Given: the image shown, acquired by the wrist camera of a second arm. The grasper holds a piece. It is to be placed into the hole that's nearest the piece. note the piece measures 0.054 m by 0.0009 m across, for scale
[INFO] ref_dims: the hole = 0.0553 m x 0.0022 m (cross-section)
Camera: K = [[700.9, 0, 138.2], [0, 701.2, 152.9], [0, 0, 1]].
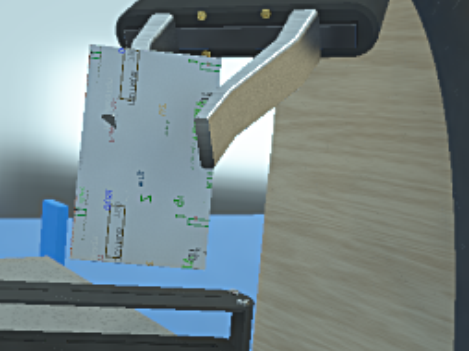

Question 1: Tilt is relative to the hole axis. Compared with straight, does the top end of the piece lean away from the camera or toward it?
away
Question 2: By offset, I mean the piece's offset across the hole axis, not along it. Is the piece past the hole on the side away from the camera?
Yes
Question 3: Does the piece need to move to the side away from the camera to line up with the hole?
No
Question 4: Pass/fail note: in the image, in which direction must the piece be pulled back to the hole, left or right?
Right
